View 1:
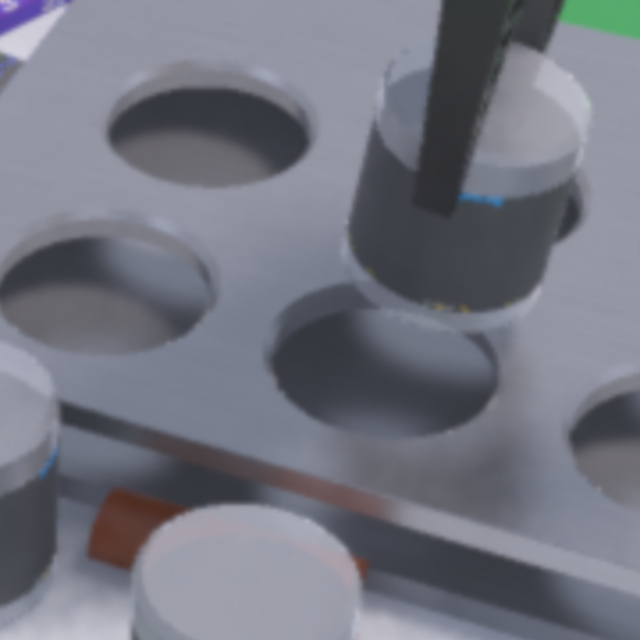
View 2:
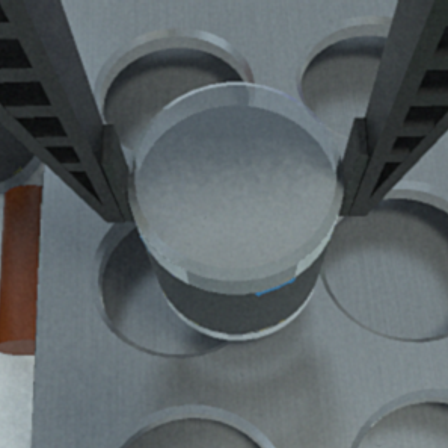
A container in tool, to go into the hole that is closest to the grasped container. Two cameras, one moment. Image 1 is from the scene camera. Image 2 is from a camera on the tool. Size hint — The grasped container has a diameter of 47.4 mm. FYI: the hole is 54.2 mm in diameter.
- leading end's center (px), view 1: (439, 270)
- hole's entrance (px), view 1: (385, 356)
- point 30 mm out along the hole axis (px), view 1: (395, 258)
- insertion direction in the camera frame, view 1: [0.04, 0.78, 0.63]
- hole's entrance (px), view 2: (181, 272)
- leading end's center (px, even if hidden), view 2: (237, 263)
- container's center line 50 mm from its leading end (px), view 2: (235, 182)
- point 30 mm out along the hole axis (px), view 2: (170, 222)
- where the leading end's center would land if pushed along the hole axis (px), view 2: (238, 286)
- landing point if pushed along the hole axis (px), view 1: (433, 319)
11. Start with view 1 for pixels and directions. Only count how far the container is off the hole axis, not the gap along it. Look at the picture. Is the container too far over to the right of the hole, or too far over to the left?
right
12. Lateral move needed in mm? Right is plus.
-10.3 mm
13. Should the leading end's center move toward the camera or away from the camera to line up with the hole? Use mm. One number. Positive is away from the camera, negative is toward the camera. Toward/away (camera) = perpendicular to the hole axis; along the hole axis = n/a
-15.9
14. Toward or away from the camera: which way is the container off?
Away from the camera
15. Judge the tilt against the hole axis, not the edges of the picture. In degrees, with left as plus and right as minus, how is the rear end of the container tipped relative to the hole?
-7°
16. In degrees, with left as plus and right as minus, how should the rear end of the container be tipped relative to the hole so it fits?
+7°
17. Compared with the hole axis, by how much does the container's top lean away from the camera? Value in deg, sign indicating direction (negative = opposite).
-2
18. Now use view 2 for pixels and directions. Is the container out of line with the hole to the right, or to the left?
right
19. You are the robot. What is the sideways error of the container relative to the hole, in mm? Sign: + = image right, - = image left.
+17.5 mm
